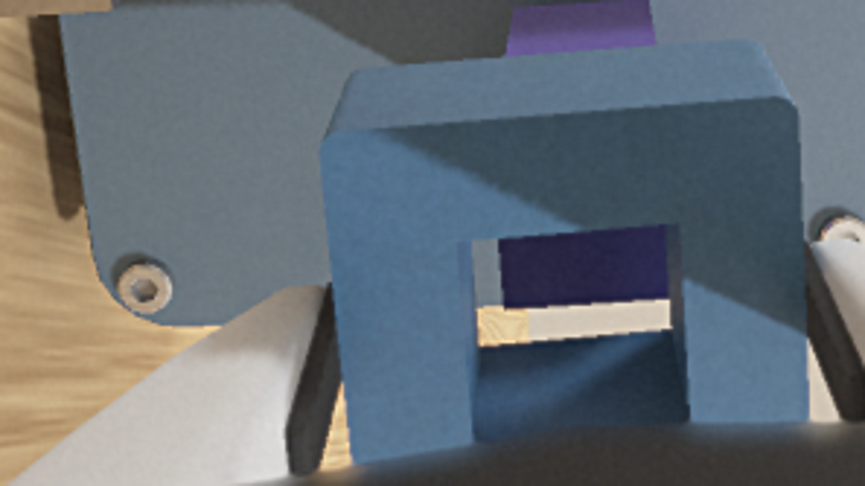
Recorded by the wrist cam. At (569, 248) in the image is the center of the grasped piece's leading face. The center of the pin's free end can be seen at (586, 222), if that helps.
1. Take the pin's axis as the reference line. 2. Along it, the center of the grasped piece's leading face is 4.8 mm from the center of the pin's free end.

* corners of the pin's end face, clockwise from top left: (489, 144), (670, 132), (679, 298), (503, 310)
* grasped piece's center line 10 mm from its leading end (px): (574, 316)
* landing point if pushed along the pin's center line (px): (570, 218)

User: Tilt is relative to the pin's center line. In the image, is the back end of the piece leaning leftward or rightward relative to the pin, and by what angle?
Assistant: Rightward, 2.4°

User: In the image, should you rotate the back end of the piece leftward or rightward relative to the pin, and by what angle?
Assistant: Leftward, 2.4°

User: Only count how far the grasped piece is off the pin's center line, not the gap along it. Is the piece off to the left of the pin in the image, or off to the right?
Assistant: It's off to the left.

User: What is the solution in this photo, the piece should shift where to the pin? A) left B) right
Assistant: B

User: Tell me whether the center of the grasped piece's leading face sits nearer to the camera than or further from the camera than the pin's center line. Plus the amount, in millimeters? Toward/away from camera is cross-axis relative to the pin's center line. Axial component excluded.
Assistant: 0.3 mm nearer
